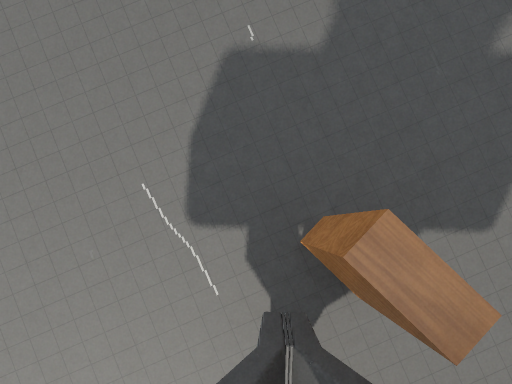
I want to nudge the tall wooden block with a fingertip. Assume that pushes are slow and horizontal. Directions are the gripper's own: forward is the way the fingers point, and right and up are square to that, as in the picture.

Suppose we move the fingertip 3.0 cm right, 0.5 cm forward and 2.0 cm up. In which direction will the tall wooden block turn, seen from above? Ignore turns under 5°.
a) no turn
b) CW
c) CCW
c

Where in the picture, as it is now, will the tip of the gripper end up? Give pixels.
[377, 280]

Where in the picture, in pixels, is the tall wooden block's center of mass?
[368, 266]
